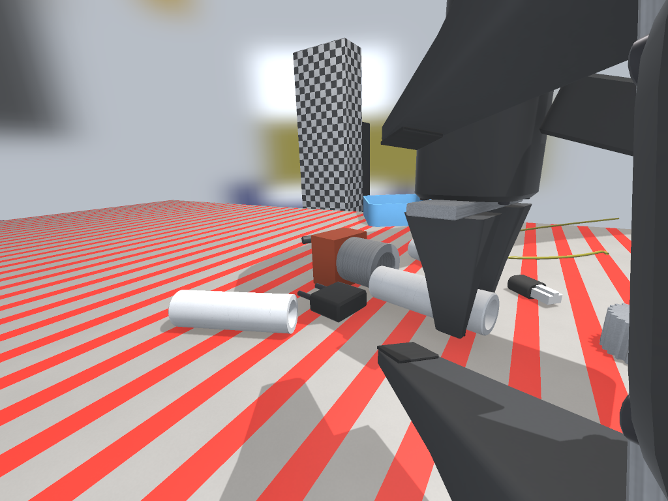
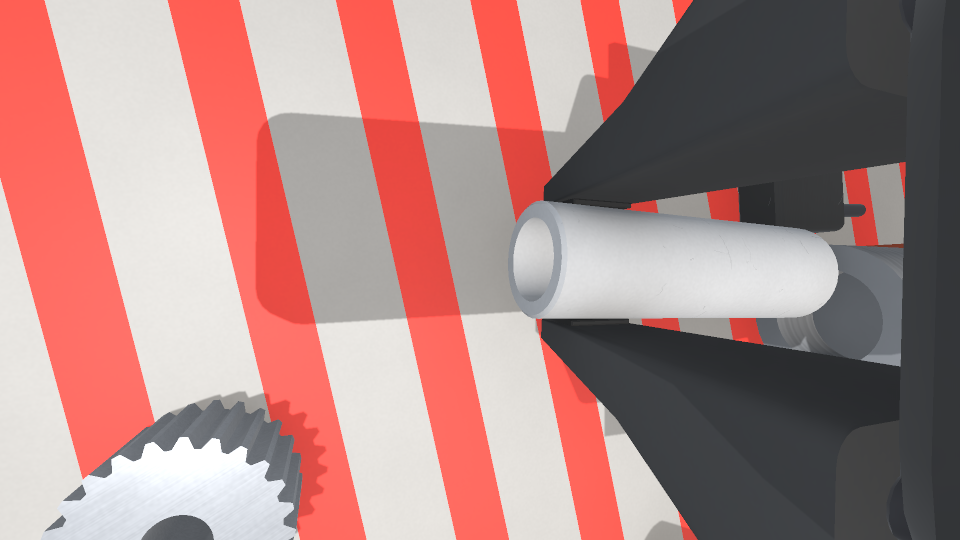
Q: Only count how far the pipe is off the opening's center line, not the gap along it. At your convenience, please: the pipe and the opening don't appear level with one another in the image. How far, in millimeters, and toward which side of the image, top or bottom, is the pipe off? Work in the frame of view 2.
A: Toward the top, 12 mm

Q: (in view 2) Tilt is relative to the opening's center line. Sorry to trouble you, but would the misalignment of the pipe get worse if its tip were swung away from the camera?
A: Yes

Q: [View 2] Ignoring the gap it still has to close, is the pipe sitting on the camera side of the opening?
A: No
